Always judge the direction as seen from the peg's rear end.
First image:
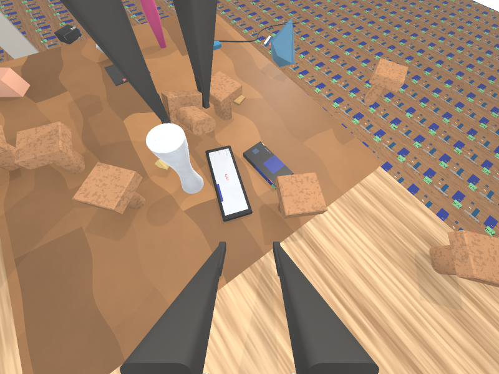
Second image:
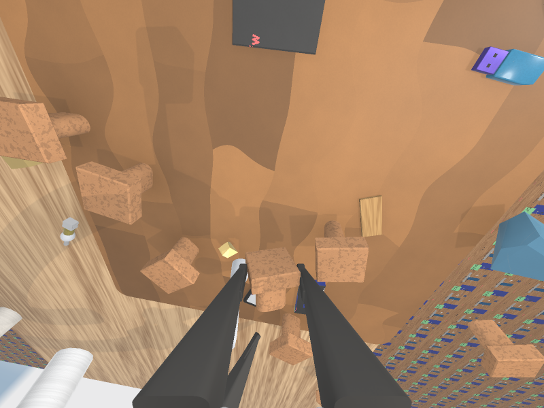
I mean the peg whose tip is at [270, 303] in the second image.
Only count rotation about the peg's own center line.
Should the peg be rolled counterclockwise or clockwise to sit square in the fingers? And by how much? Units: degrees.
14 deg clockwise
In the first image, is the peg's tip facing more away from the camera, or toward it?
Toward
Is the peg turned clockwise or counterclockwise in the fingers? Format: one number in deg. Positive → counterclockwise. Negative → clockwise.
+14
